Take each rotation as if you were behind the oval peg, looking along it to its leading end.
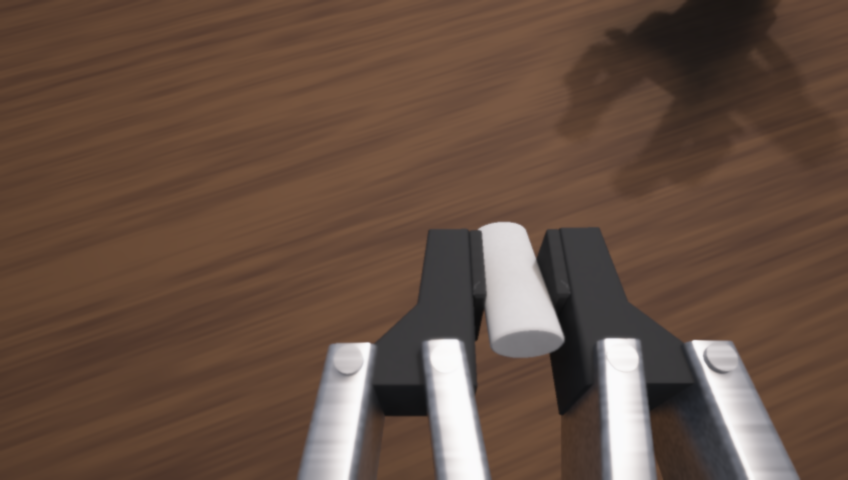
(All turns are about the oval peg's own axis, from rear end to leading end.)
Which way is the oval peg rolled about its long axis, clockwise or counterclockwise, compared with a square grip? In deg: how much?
counterclockwise, 5°
